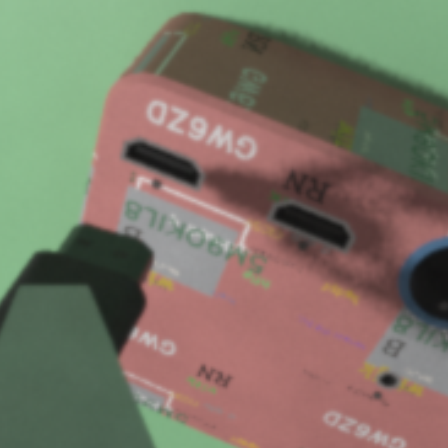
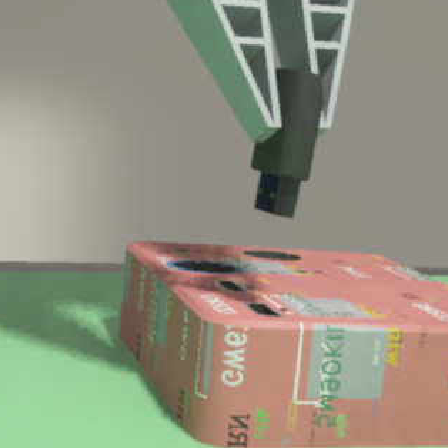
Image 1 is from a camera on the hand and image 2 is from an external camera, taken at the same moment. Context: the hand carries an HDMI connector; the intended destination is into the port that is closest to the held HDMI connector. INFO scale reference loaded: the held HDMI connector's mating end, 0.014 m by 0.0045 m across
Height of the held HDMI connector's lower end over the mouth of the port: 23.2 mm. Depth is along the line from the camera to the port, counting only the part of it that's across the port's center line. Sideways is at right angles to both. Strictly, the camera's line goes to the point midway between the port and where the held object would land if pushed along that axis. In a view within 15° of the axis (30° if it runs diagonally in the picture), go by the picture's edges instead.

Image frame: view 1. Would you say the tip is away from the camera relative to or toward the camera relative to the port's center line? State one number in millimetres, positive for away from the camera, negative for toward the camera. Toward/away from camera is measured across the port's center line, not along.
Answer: -0.1

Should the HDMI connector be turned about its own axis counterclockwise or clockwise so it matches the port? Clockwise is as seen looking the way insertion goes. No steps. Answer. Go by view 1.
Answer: Clockwise

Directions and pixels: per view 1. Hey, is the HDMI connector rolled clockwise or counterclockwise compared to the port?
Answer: Counterclockwise

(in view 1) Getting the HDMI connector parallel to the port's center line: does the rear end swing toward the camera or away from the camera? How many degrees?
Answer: 5° toward
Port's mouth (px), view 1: (163, 161)
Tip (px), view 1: (113, 239)
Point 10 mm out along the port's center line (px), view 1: (143, 193)
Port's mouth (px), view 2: (262, 309)
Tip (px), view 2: (271, 212)
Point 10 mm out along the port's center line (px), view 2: (266, 268)
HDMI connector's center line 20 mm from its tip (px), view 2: (287, 128)
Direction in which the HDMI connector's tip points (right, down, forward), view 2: [-0.19, 0.98, 0.10]
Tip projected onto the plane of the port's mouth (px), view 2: (261, 309)
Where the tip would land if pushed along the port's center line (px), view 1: (163, 161)
